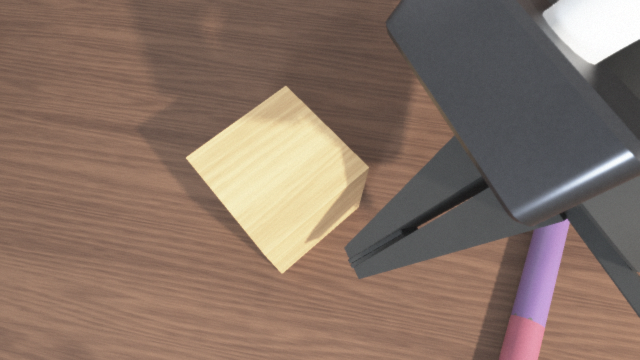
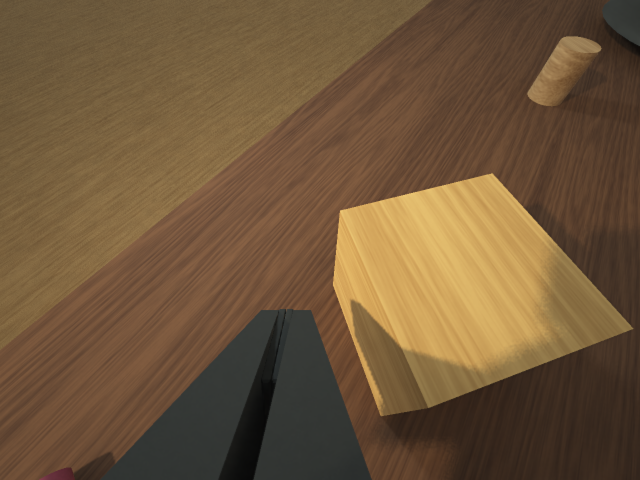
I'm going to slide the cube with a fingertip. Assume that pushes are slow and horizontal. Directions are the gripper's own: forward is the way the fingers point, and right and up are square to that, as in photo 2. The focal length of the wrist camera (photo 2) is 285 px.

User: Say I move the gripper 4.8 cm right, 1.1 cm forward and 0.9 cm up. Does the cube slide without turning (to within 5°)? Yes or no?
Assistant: Yes

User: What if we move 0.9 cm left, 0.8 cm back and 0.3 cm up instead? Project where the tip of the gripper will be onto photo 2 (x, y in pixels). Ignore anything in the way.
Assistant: (253, 341)

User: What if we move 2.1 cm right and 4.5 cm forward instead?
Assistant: (343, 275)

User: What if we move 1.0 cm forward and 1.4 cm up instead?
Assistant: (289, 277)

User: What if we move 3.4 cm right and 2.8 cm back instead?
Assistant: (429, 406)

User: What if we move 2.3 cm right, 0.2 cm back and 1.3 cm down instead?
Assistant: (359, 370)

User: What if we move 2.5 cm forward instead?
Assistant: (294, 295)

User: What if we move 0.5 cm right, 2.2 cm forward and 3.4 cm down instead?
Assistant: (308, 372)
